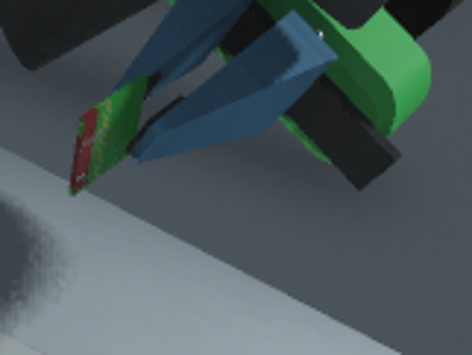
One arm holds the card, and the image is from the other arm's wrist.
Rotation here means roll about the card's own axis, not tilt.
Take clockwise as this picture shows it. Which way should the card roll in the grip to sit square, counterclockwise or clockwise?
Clockwise
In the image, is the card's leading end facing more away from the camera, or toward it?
Toward
